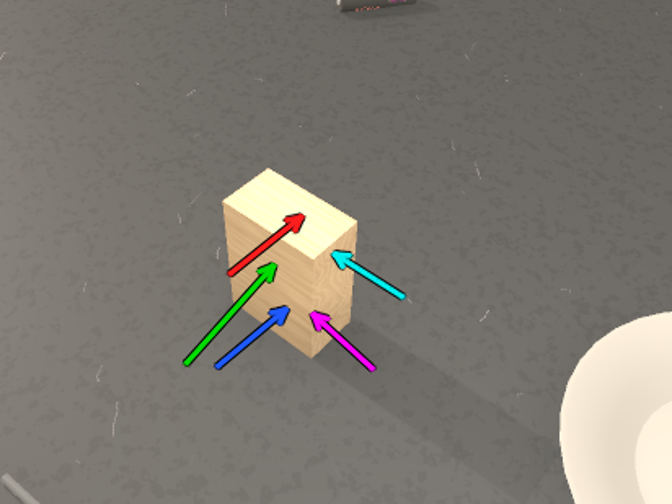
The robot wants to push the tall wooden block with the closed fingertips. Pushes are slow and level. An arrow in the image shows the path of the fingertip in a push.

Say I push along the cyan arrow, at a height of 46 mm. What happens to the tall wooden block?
It slides, and turns counterclockwise by about 10° (seen from above).
